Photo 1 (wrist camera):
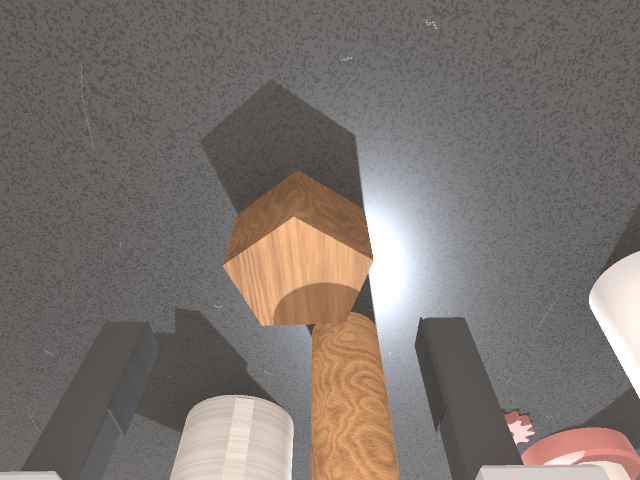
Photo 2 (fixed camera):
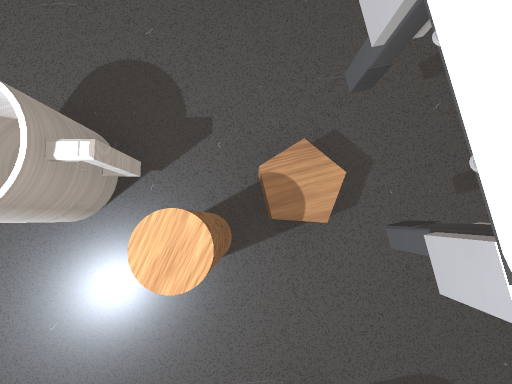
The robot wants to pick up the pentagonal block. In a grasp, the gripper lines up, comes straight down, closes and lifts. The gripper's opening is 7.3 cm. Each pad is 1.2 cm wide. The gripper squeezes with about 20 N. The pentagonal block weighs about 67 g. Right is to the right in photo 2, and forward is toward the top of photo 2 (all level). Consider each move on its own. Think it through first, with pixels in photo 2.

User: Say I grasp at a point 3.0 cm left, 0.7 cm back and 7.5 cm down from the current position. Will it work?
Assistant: Open fingertips: (288, 141) and (310, 230)
Their height above the table: 2.3 cm
Way in: clear.
The fingers overlap it by 1.8 cm from their tips.
Width at the pads: 6.1 cm
Once gripped, the pads press on it about 20° from head-on.
Weight: about 67 g
Center of mass: (297, 186), 0.1 cm horizontally from the middle of where it's gripped
The pads can hold that.
Answer: Yes

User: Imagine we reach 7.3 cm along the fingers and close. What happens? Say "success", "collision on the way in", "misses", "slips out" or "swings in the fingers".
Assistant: Open fingertips: (326, 132) and (349, 221)
Their height above the table: 2.5 cm
Way in: clear.
The fingers overlap it by 1.6 cm from their tips.
They meet a corner or a slope.
That's too steep for friction to hold.
Answer: slips out

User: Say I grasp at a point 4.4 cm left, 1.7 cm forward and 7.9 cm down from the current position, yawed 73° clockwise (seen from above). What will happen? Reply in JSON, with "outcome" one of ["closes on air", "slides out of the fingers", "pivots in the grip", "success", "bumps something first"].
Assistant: Open fingertips: (241, 178) and (319, 135)
Their height above the table: 2.0 cm
Way in: clear.
The fingers overlap it by 2.1 cm from their tips.
Width at the pads: 4.2 cm
Once gripped, the pads press on it about 20° from head-on.
Weight: about 67 g
Center of mass: (297, 186), 2.6 cm horizontally from the middle of where it's gripped
The pads can hold that.
Answer: {"outcome": "success"}

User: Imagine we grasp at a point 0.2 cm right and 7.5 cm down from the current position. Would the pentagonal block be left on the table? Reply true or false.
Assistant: Open fingertips: (328, 133) and (351, 221)
Their height above the table: 2.3 cm
Way in: clear.
The fingers overlap it by 1.8 cm from their tips.
They only catch its edge, so the first finger pushes it aside.
Answer: true

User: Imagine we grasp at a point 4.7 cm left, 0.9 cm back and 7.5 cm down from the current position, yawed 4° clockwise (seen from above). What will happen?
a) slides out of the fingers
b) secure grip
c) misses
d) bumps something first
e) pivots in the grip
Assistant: Open fingertips: (271, 142) and (285, 233)
Their height above the table: 2.3 cm
Way in: clear.
The fingers overlap it by 1.8 cm from their tips.
Width at the pads: 5.0 cm
Once gripped, the pads press on it about 20° from head-on.
Weight: about 67 g
Center of mass: (297, 186), 1.6 cm horizontally from the middle of where it's gripped
The pads can hold that.
Answer: b

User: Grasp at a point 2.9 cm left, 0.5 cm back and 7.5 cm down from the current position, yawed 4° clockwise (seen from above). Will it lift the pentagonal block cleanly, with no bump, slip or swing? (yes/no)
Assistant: Open fingertips: (293, 138) and (308, 229)
Their height above the table: 2.3 cm
Way in: clear.
The fingers overlap it by 1.8 cm from their tips.
Width at the pads: 6.2 cm
Once gripped, the pads press on it about 5° from head-on.
Weight: about 67 g
Center of mass: (297, 186), 0.3 cm horizontally from the middle of where it's gripped
The pads can hold that.
Answer: yes
